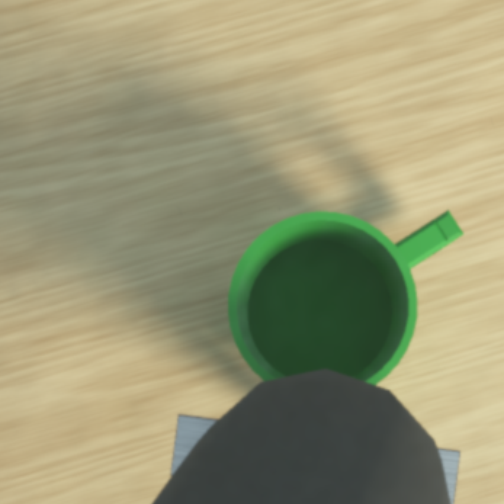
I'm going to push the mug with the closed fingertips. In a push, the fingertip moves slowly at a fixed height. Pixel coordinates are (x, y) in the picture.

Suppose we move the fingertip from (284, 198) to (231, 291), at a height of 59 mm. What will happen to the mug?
It slides, and turns counterclockwise by about 30° (seen from above).
